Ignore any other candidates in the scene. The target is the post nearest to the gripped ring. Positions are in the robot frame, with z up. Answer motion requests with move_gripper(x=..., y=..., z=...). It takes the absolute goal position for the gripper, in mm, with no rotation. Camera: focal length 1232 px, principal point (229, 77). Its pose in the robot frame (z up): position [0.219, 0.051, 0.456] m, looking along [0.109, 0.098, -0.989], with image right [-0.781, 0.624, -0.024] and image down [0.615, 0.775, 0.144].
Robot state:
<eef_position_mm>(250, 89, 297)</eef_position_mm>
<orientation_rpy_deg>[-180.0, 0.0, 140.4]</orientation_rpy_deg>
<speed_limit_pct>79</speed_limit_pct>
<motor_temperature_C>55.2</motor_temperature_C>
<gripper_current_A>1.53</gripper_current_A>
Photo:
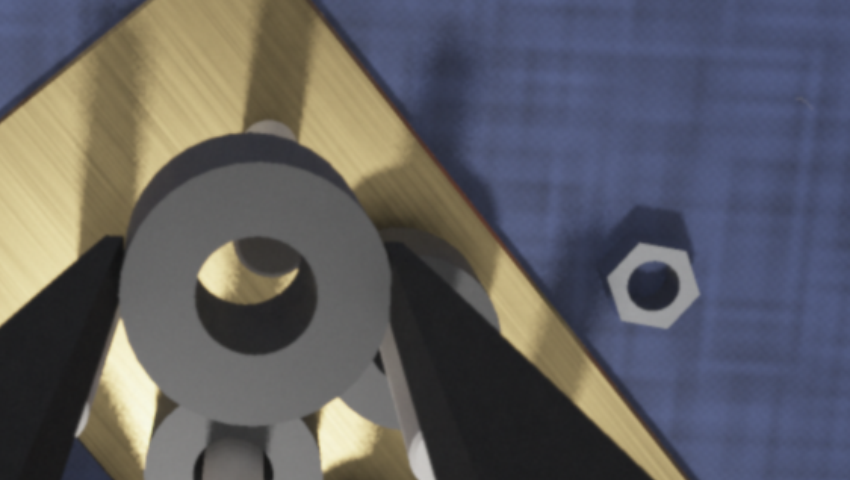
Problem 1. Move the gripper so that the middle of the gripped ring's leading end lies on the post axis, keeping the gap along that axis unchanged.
move_gripper(x=247, y=91, z=297)
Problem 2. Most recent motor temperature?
55.2 C
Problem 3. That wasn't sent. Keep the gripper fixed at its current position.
move_gripper(x=250, y=89, z=297)
